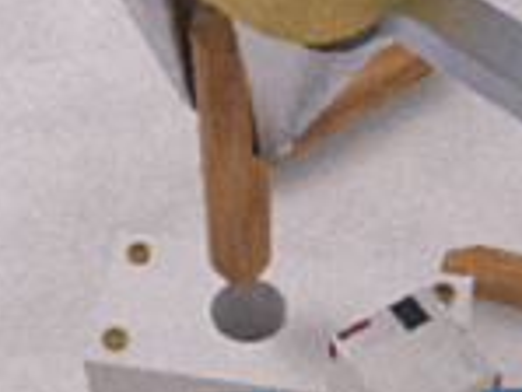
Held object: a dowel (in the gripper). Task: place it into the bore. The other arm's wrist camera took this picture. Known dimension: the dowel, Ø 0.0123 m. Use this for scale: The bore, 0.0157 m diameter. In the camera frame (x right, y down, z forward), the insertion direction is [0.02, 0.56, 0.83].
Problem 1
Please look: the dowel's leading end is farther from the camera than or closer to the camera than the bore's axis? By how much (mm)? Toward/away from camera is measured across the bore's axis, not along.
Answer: Farther, 0.2 mm

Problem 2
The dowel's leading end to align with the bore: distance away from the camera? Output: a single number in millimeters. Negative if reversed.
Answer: -0.2

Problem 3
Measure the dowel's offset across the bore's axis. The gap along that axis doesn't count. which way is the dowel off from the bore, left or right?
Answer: left

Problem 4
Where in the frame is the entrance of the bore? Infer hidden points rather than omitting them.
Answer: (249, 310)

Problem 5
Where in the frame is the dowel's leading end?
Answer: (240, 275)

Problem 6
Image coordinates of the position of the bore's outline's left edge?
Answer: (210, 311)

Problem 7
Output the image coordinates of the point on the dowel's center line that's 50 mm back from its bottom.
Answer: (233, 102)

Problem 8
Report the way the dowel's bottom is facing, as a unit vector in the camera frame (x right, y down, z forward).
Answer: [0.02, 0.55, 0.83]

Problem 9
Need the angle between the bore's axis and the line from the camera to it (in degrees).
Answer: 33.4 degrees

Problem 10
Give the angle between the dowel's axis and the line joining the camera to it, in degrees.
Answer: 34.6 degrees

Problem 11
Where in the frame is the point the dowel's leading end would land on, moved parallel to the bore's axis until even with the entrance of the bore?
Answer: (242, 309)

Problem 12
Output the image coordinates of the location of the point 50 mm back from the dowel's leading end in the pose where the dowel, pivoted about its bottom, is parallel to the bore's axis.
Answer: (232, 101)
